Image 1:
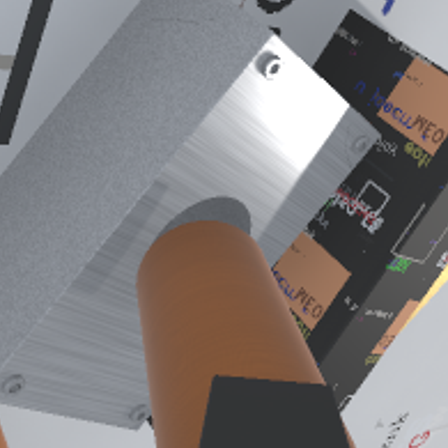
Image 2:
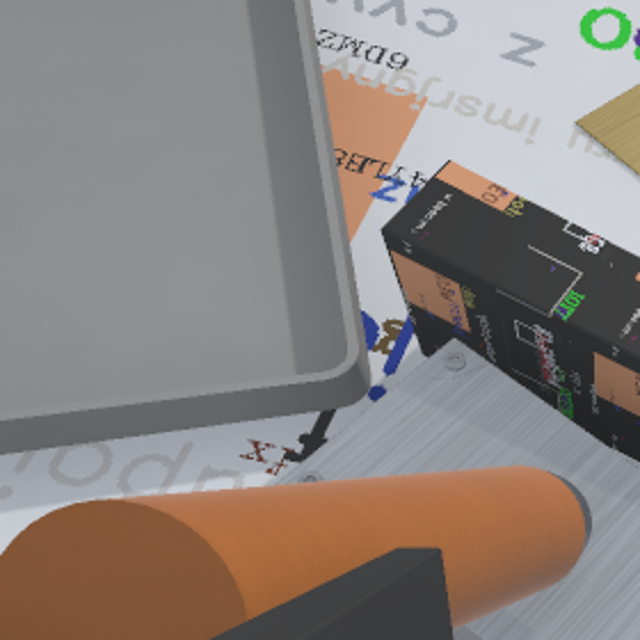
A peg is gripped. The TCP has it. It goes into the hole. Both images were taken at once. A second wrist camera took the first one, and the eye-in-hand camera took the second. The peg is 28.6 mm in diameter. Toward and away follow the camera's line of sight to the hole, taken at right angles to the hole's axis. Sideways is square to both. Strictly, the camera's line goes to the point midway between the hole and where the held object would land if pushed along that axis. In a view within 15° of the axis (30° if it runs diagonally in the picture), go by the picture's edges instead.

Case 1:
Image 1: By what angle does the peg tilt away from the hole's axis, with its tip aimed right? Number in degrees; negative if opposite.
+10
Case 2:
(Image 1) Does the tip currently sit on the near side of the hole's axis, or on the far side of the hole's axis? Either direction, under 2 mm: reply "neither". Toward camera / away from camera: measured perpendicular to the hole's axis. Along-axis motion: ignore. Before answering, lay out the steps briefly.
Image 1: tip at (203, 282), hole at (198, 250)
Image 2: tip at (521, 529), hole at (527, 524)
Let g be the gap along the axis, d the offset away from image 1's camera, and s the offset to the right in image 1
s ≈ -4.0 mm
In image 1 it looks 5.7 mm out along the axis: 0.8 g + 0.6 d + 0.01 s = 5.7
In image 2 it looks -1.4 mm across the axis (right is positive): 0.9 d - 0.43 s = -1.4
Solving: g = 9.8 mm, d = -3.5 mm
Answer: Near side
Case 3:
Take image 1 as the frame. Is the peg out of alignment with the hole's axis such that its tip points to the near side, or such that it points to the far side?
Far side
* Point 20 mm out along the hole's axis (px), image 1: (250, 306)
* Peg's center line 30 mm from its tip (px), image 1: (223, 351)
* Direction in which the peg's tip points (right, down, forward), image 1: [-0.18, -0.29, 0.94]
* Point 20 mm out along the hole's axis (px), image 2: (519, 488)
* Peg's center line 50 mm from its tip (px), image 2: (398, 561)
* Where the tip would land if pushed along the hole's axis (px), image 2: (524, 545)
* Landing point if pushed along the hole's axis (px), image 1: (179, 256)
